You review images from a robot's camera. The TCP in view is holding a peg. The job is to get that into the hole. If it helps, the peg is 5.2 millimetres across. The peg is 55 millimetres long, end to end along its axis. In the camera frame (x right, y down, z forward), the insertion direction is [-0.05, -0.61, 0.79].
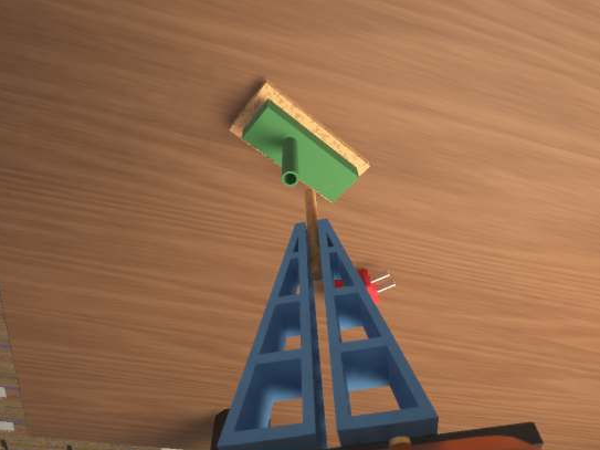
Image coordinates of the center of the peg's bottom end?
(310, 193)

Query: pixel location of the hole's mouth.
(290, 179)

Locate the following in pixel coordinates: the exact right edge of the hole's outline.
(296, 178)

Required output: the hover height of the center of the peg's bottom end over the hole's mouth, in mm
19.5 mm

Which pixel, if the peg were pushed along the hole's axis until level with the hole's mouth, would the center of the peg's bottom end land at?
(308, 173)

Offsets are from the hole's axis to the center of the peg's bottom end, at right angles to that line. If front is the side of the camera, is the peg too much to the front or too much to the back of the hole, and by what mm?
Too much to the front, 3.2 mm.

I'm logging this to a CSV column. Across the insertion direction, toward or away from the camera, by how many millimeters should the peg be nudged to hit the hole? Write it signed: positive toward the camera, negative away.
-3.2

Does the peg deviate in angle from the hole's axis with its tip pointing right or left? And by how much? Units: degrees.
Left, 0.5°

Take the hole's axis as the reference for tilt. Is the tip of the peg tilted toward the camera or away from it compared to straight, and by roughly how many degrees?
Toward the camera, 2.1°

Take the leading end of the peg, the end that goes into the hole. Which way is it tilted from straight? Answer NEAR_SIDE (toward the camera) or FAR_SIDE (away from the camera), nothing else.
NEAR_SIDE
